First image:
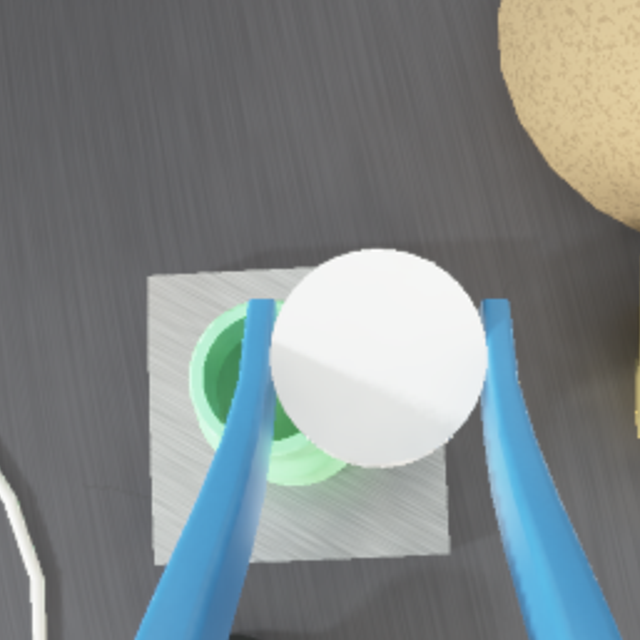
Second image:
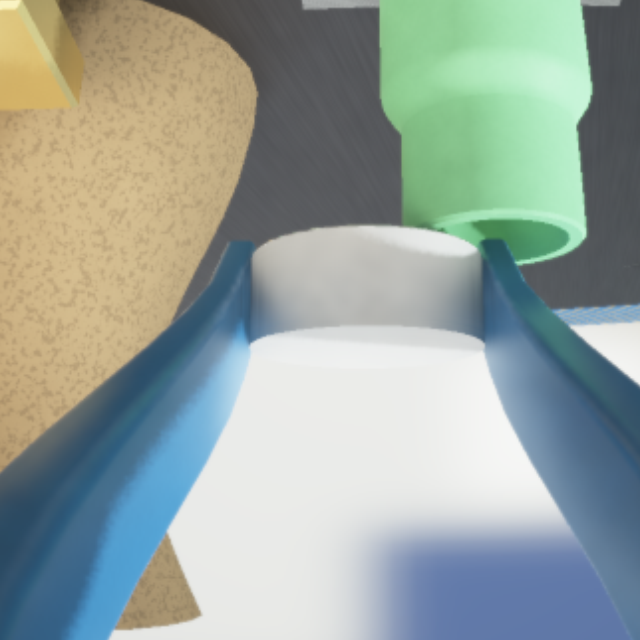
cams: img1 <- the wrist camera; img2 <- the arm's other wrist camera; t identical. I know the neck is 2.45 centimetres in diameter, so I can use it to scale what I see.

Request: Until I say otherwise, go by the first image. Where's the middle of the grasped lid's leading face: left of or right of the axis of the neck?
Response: right
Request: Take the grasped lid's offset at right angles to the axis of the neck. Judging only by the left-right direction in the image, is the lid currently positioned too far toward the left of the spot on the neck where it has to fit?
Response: No
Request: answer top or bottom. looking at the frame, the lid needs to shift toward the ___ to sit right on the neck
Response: bottom
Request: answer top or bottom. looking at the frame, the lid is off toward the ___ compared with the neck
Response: top
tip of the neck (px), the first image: (266, 376)
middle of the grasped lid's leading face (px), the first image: (378, 366)
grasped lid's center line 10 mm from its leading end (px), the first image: (378, 357)
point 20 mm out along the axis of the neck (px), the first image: (252, 357)
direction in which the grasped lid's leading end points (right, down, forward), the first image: [0.00, 0.15, 0.99]
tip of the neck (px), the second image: (495, 242)
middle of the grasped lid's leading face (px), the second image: (366, 260)
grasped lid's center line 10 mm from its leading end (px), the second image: (367, 333)
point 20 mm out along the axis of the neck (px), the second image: (501, 391)
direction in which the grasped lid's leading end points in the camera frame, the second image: [-0.01, -0.97, 0.26]
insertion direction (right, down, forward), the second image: [-0.01, -0.97, 0.26]
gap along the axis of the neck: 1.9 mm
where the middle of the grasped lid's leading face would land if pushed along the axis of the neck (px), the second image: (366, 246)
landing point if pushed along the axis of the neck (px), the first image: (378, 368)
